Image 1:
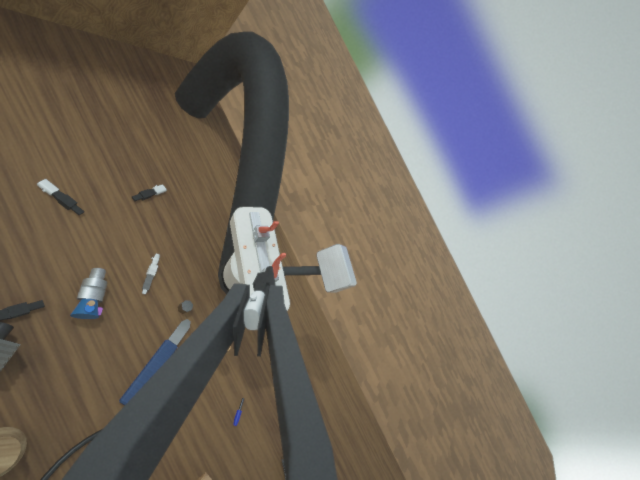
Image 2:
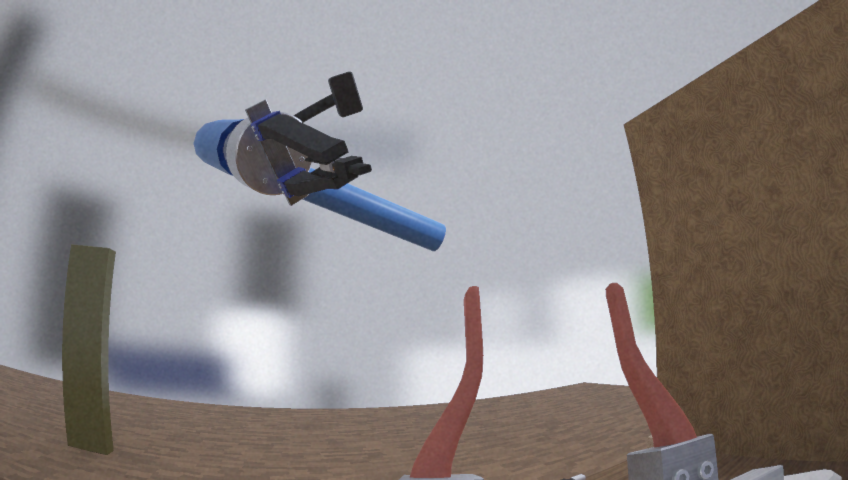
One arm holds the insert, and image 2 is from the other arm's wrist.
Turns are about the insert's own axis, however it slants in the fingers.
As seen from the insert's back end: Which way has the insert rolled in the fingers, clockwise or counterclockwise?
Counterclockwise
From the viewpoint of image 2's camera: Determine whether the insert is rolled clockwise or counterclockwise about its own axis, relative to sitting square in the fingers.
Clockwise
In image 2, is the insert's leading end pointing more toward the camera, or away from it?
Toward
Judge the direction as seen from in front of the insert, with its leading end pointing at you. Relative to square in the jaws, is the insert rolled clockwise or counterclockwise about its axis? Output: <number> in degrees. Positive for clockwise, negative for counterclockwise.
10.5
